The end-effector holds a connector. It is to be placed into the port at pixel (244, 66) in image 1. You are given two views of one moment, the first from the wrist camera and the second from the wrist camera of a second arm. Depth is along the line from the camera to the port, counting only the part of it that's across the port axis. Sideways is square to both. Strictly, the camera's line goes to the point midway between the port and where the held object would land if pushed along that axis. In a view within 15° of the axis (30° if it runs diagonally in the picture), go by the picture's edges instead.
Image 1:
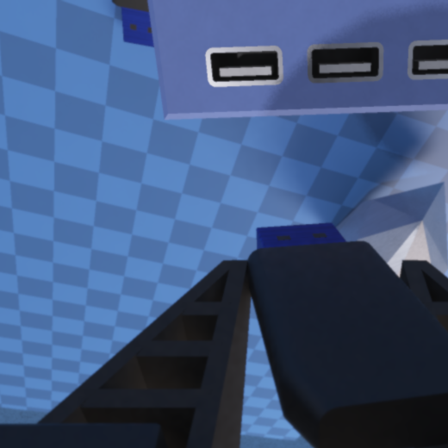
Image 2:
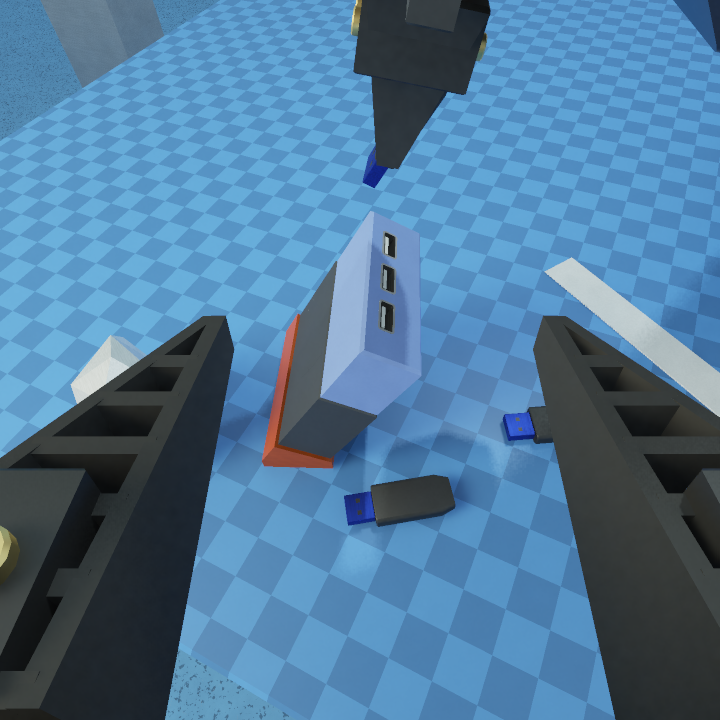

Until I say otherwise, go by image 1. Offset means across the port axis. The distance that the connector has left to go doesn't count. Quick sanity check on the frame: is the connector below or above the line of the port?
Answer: Below

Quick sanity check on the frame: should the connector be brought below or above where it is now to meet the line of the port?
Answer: Above

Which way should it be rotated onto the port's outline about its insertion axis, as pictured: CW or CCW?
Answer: CCW

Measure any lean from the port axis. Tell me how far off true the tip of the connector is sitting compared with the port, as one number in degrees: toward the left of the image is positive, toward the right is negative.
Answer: 11°

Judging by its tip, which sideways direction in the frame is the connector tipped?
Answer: Left

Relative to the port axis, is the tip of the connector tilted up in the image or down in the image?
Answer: up

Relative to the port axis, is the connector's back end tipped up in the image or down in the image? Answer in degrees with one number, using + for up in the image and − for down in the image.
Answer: -2

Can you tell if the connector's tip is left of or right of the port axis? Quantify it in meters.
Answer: right, 0.0093 m

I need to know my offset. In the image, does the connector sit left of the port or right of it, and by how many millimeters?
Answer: Right of it, 9.3 mm
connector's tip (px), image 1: x=294, y=238
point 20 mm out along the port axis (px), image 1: x=232, y=70
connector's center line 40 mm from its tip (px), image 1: x=374, y=383
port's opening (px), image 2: x=389, y=244
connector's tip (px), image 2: x=371, y=172
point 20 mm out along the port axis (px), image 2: x=417, y=208
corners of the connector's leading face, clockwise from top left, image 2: x=368, y=156, x=380, y=162, x=374, y=189, x=361, y=183
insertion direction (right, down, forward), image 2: [-0.47, 0.50, 0.73]
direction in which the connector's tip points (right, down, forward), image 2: [-0.42, 0.35, 0.84]
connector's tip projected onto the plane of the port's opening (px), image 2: x=332, y=234
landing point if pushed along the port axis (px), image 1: x=296, y=192
